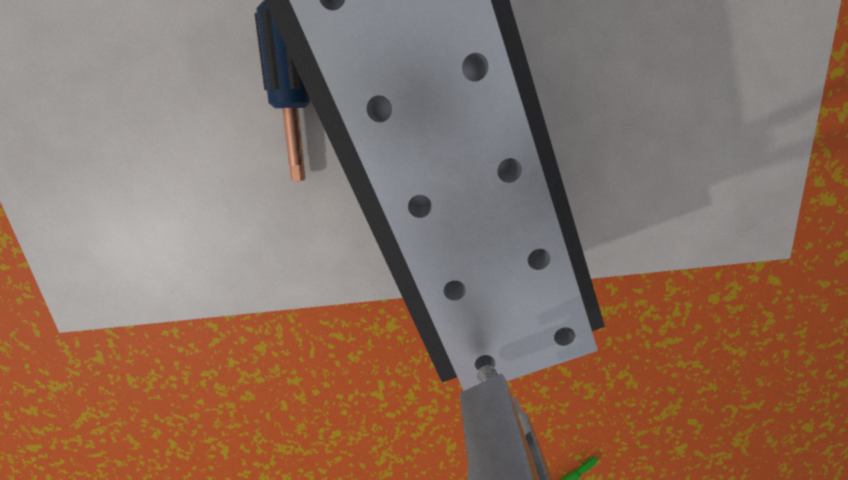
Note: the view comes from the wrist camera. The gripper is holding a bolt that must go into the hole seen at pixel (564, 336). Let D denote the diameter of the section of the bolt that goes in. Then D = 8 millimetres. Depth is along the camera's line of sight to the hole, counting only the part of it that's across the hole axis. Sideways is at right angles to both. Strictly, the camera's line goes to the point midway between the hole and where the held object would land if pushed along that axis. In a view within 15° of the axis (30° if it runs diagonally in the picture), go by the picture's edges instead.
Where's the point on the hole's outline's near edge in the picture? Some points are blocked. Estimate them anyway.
(561, 328)

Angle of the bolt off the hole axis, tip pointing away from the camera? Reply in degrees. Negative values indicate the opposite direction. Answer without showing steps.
5

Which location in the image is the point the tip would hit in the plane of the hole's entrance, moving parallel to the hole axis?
(483, 360)

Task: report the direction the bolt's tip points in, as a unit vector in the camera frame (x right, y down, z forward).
[-0.04, -0.22, 0.97]

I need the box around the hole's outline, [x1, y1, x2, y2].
[554, 327, 575, 345]

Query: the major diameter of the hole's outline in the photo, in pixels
22

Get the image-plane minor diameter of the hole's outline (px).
18

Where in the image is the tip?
(486, 374)

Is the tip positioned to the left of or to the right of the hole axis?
Left

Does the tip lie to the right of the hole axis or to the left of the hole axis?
Left

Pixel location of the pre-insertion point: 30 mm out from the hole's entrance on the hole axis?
(596, 386)
